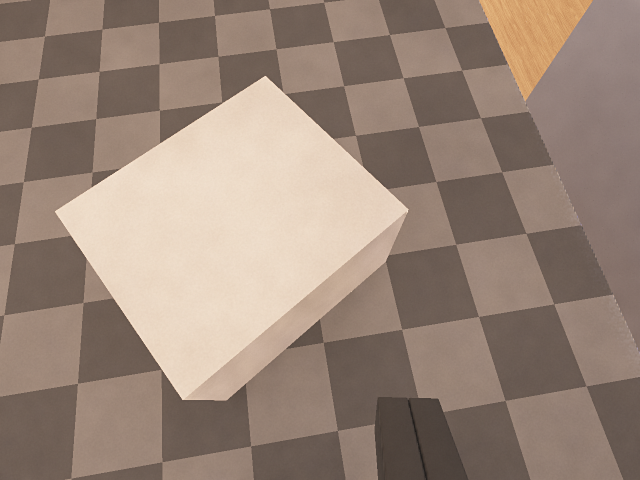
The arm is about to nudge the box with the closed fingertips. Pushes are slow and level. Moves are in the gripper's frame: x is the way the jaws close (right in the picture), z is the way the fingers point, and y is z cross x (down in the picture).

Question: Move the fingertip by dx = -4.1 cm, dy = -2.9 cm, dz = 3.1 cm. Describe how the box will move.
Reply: It slides along with almost no turn.

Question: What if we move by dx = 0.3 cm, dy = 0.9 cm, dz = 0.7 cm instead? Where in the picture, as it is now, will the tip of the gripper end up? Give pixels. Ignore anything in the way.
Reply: (408, 416)
